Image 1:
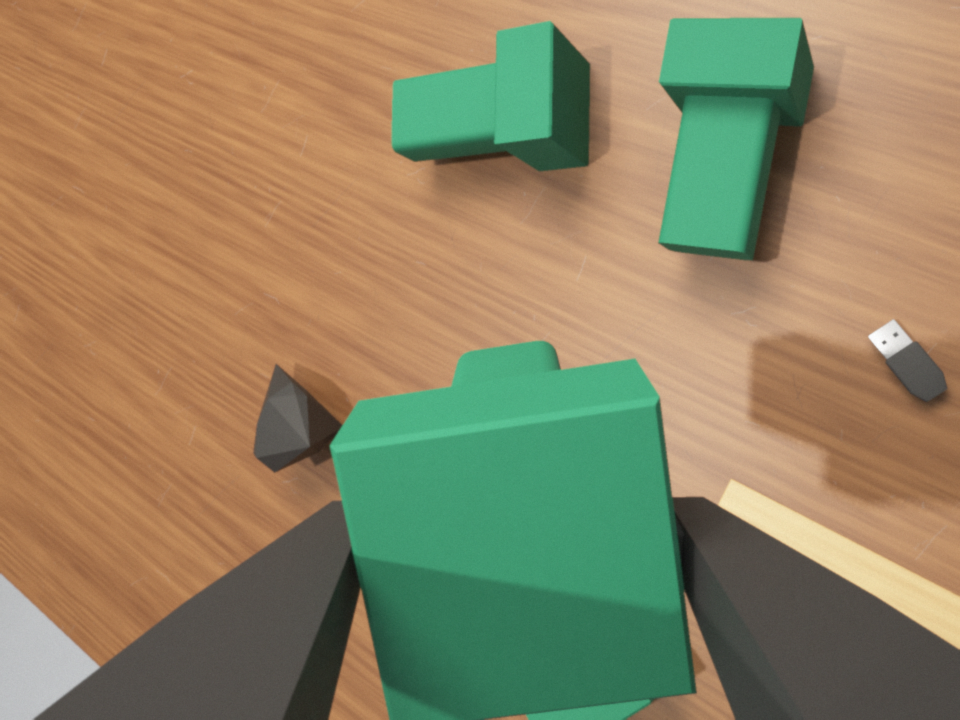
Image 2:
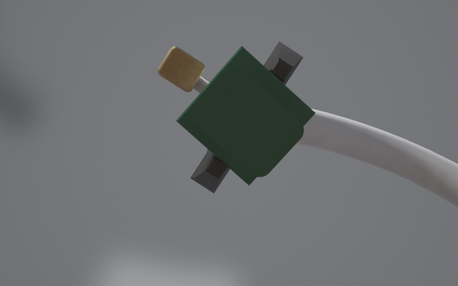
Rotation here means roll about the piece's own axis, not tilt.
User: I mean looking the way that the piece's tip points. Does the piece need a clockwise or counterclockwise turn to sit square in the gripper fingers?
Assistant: clockwise
